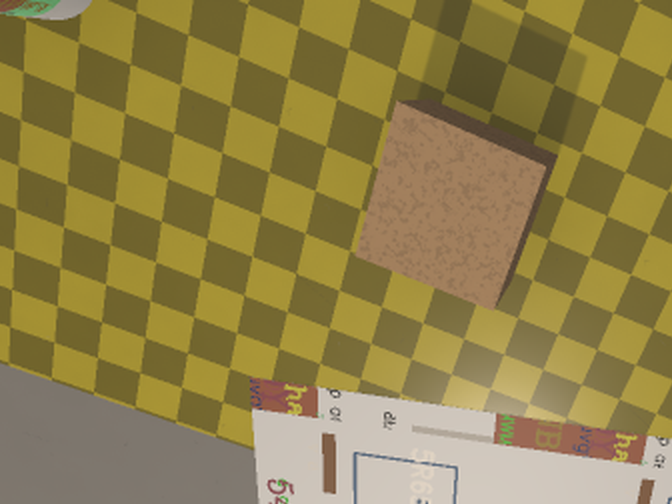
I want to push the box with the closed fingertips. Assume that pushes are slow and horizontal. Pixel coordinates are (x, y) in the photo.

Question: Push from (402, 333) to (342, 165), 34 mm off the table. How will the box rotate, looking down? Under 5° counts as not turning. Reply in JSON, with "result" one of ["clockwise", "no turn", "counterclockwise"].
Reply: {"result": "clockwise"}
